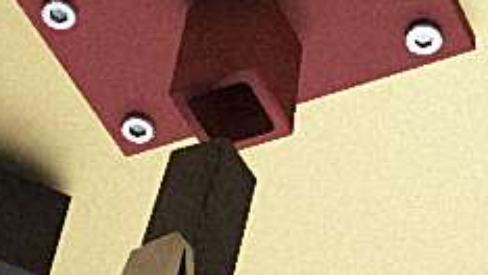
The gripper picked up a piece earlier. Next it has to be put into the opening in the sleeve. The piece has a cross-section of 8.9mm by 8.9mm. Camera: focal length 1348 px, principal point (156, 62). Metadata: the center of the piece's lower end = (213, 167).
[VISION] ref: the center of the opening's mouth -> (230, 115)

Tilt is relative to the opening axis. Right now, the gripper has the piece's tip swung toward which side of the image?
Right
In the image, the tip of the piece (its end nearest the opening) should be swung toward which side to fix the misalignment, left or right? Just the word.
left
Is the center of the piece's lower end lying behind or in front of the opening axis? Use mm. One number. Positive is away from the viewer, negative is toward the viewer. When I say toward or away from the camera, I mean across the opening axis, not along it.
3.3
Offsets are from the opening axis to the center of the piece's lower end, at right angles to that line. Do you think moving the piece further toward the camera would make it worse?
No
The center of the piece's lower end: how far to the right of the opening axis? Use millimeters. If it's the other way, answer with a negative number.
-1.1
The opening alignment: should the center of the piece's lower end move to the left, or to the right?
Right
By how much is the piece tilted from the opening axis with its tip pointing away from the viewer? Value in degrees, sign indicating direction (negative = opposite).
-3
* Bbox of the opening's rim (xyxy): [183, 79, 277, 148]
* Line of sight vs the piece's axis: 46°
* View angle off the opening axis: 41°
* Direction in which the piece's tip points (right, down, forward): [0.23, -0.64, 0.73]
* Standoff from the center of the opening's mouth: 6.8 mm
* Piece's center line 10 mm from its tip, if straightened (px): (204, 222)
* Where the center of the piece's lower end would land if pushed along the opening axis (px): (219, 132)
